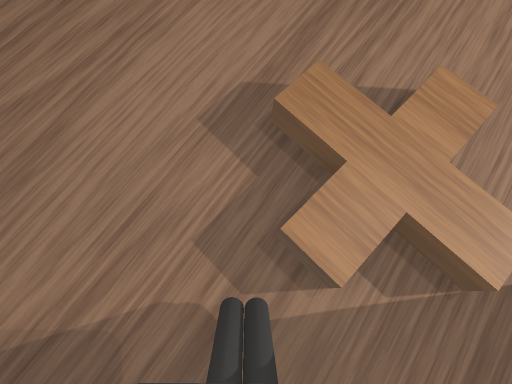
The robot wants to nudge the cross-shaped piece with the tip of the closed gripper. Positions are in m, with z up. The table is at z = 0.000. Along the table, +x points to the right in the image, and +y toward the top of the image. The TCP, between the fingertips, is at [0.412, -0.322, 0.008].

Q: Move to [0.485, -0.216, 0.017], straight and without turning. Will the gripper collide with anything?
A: Yes.

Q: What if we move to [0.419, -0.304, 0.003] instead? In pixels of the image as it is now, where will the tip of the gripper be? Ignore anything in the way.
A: [265, 263]
